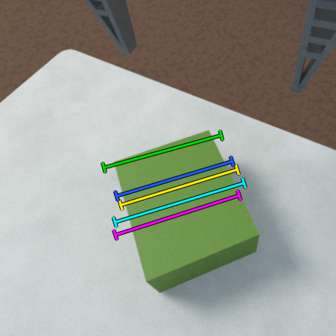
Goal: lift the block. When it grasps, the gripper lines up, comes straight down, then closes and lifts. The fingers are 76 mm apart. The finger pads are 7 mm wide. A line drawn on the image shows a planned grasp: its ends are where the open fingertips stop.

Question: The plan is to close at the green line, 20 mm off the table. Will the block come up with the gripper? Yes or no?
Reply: No
